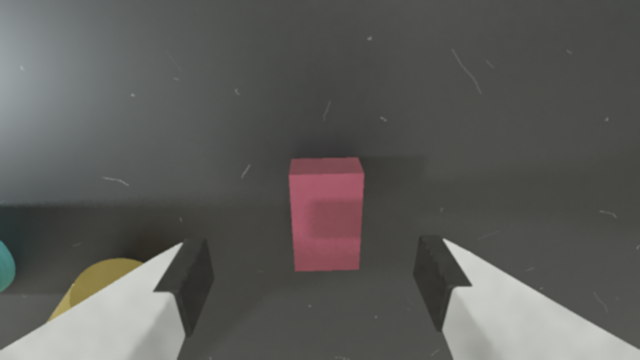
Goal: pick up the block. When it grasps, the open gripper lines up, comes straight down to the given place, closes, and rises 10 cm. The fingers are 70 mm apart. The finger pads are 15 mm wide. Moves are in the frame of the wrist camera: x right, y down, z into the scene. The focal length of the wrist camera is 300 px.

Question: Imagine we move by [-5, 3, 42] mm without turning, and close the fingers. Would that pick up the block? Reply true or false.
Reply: true

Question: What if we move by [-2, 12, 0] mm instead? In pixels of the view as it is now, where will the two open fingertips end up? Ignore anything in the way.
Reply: [206, 294] and [410, 290]
